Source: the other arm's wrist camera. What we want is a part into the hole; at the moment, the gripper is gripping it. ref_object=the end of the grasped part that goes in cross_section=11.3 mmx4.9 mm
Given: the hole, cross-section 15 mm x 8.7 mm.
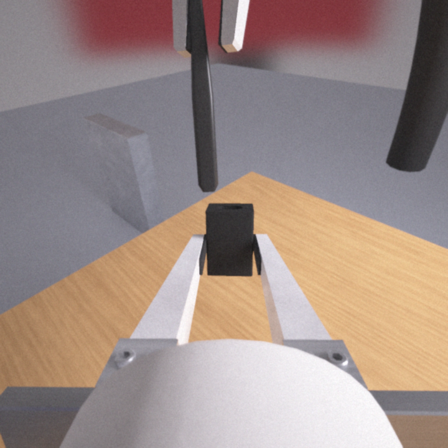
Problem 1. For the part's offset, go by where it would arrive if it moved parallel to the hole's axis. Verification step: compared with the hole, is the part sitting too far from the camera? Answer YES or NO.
NO
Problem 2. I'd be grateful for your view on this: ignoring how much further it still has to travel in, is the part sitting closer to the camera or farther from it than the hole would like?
closer
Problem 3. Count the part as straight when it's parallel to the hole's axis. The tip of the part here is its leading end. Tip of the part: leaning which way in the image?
Right
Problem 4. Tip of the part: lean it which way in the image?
Left
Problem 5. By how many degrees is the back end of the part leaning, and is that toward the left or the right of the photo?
3°, toward the left.
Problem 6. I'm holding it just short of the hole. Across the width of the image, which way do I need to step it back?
To the right.
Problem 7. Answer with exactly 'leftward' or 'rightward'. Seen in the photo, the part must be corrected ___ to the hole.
rightward
